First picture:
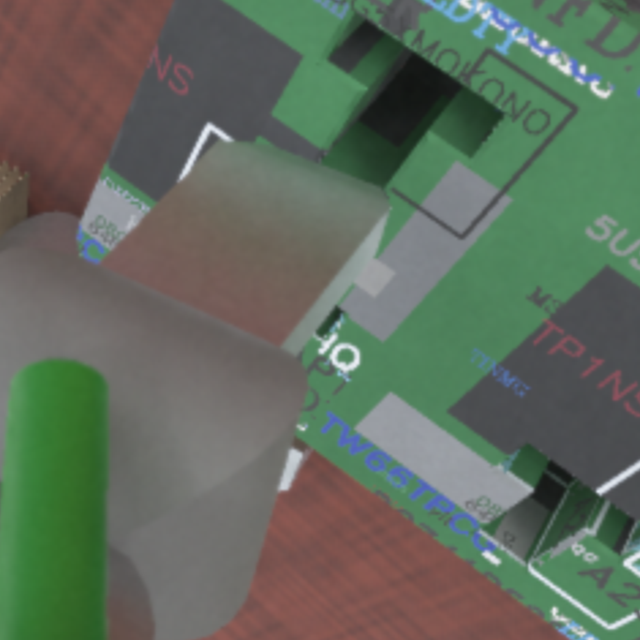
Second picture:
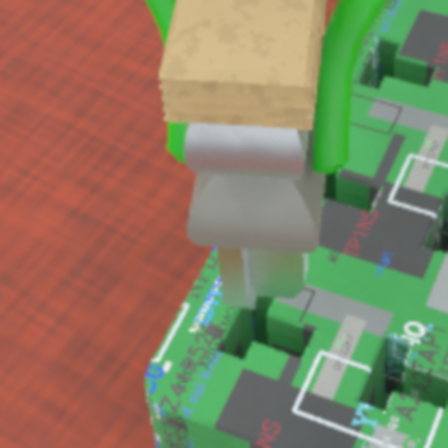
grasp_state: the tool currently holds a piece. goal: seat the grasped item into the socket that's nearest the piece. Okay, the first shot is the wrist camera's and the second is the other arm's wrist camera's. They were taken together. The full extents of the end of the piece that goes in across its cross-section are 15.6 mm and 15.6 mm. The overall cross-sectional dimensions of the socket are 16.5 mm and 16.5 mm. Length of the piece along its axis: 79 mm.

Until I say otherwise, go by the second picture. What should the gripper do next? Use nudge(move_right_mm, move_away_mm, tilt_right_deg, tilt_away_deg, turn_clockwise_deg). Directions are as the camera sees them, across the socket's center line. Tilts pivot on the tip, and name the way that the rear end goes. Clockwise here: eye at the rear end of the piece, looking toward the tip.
nudge(0.0, 0.0, 0, 0, 17)
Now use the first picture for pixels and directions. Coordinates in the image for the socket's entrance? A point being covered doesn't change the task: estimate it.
(382, 131)
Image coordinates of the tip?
(311, 214)
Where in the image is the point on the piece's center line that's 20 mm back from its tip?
(199, 346)
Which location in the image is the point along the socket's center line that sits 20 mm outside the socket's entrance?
(285, 245)
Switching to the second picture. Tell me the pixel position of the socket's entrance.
(270, 330)
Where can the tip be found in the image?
(267, 288)
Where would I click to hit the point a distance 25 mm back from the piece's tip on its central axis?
(262, 209)
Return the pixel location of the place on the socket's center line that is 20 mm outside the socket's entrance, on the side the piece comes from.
(266, 272)
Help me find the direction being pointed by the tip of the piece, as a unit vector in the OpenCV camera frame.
[0.08, 0.73, 0.68]
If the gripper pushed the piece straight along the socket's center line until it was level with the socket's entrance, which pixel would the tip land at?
(270, 331)
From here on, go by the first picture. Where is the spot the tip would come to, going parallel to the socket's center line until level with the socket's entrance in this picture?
(381, 130)
